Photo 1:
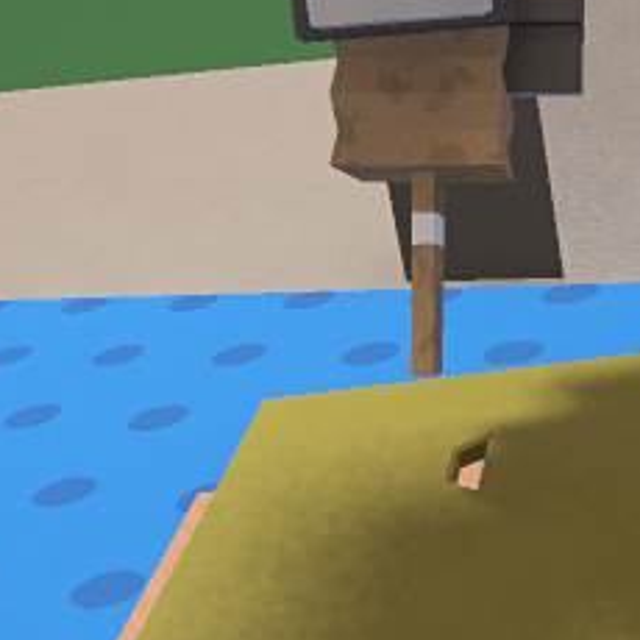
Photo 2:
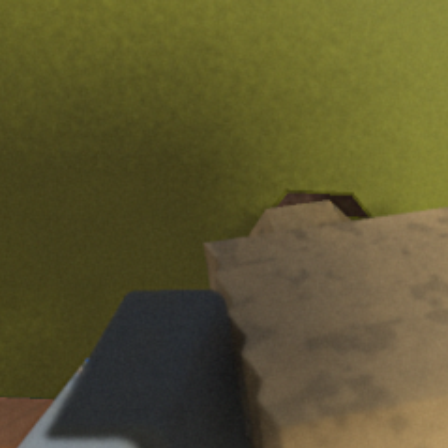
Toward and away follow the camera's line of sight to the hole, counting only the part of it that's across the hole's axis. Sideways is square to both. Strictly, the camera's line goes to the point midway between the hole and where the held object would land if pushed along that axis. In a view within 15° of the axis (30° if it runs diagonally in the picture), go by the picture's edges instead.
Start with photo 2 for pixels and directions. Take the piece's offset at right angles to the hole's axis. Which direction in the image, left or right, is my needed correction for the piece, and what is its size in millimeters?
Right, 1.8 mm
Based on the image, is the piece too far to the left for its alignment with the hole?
Yes
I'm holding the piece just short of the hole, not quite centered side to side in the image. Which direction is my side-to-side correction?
Rightward.
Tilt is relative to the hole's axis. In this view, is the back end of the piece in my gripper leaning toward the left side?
No
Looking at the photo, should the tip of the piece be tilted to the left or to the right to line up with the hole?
To the right.
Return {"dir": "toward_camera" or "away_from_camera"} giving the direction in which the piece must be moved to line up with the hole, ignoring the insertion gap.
{"dir": "away_from_camera"}
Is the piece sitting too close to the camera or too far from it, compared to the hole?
Too close
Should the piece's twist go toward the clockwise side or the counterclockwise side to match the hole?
clockwise
